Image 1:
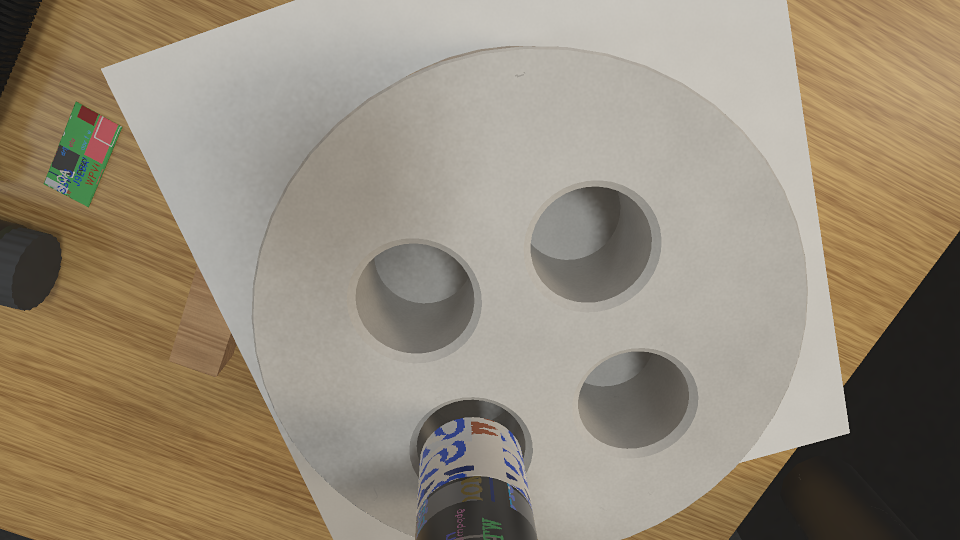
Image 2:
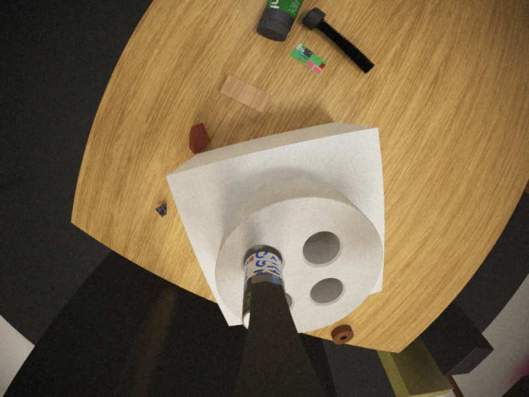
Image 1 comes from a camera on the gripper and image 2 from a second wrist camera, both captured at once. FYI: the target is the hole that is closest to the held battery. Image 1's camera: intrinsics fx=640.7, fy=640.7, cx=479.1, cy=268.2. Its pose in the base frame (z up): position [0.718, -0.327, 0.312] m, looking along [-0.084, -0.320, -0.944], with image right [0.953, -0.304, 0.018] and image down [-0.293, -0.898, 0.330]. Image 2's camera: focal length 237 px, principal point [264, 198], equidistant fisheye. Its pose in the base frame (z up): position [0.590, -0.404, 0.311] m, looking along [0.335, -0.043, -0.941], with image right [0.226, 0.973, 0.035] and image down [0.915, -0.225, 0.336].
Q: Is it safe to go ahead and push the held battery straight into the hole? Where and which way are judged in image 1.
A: Yes. It's lined up and straight, so guide it straight in.

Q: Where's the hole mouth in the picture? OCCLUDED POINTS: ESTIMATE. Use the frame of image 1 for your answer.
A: [471, 451]

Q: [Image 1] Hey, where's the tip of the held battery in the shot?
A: [471, 460]

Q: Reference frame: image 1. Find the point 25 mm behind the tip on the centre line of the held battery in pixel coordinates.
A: [475, 531]

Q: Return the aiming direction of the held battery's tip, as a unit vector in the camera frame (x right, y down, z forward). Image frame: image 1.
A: [-0.05, -0.33, 0.94]

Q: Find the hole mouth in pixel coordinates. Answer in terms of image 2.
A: [263, 263]

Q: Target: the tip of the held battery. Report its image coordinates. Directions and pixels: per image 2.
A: [263, 266]

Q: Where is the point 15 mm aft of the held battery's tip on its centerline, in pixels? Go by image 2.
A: [263, 280]

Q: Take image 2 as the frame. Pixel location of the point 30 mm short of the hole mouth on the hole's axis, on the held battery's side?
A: [264, 291]

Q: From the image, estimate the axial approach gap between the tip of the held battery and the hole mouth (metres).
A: 0.004 m

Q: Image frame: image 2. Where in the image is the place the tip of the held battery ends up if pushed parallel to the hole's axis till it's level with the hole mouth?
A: [263, 263]

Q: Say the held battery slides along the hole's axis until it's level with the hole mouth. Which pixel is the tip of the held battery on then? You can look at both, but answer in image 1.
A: [471, 451]
